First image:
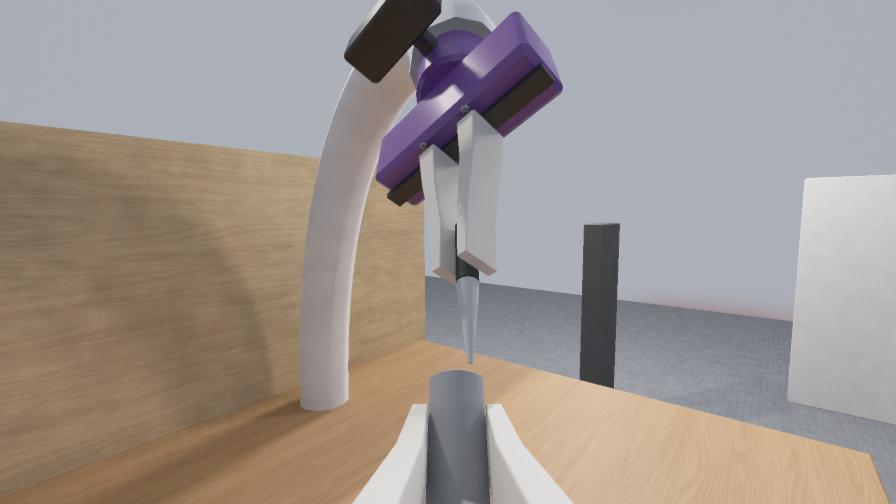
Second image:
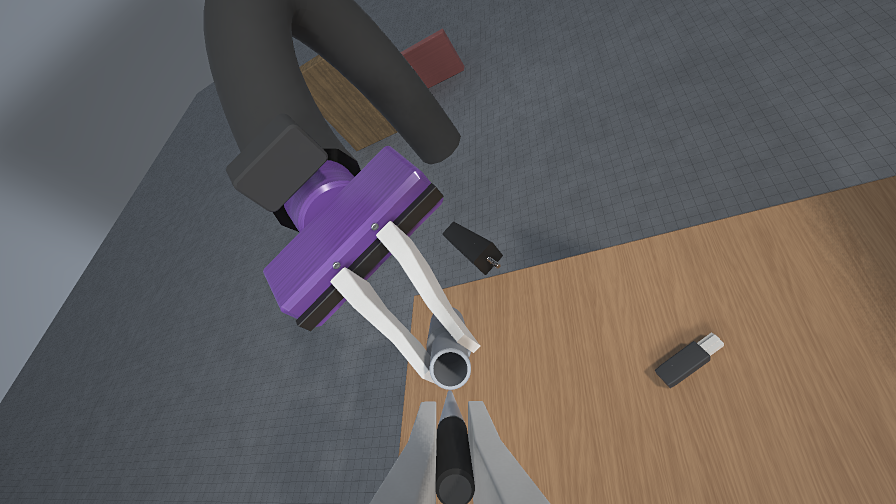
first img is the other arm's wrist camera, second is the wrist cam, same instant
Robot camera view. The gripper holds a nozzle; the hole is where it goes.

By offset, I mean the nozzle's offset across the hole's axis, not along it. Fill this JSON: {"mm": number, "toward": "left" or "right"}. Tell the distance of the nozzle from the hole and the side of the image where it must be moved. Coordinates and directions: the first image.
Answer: {"mm": 5.4, "toward": "left"}
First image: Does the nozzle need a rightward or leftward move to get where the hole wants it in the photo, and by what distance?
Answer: Leftward, 5.4 mm
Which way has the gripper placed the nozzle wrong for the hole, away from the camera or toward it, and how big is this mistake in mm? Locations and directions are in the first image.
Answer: Away from the camera, 5.2 mm.
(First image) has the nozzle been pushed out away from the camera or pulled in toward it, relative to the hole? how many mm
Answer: pushed out away from the camera, 5.2 mm
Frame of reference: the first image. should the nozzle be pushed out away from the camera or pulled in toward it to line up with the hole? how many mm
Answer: pulled in toward the camera, 5.2 mm
